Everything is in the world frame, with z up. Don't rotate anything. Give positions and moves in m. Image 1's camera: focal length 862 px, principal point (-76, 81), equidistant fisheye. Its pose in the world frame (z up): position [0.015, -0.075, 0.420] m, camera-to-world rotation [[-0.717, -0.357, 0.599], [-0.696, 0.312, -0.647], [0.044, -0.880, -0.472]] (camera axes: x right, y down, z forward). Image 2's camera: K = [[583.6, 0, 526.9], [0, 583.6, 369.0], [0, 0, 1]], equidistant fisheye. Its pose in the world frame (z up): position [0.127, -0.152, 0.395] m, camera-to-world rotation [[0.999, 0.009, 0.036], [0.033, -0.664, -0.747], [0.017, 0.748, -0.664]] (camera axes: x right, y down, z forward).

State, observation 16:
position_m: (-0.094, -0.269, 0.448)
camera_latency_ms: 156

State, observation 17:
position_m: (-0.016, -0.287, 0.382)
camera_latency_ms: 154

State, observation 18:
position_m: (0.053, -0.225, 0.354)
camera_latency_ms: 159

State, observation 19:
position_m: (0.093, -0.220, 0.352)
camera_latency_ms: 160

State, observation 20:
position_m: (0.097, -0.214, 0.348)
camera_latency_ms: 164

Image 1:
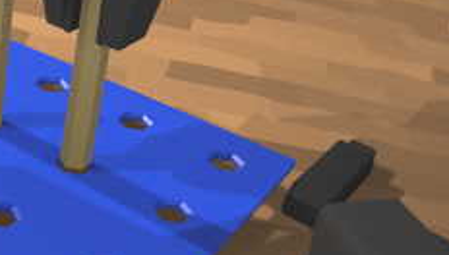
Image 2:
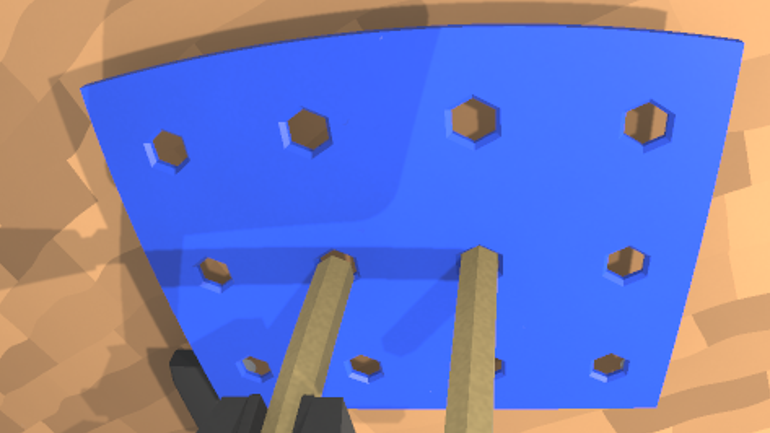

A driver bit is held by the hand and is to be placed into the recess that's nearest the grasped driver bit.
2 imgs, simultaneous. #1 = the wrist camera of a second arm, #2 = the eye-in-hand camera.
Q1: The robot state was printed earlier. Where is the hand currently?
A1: (0.097, -0.214, 0.348)
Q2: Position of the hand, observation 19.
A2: (0.093, -0.220, 0.352)
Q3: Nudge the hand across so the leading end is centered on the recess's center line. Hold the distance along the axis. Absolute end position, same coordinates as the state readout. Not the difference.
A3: (0.097, -0.214, 0.348)
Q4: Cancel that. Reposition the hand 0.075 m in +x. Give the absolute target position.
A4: (0.172, -0.214, 0.348)
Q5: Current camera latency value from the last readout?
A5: 164 ms
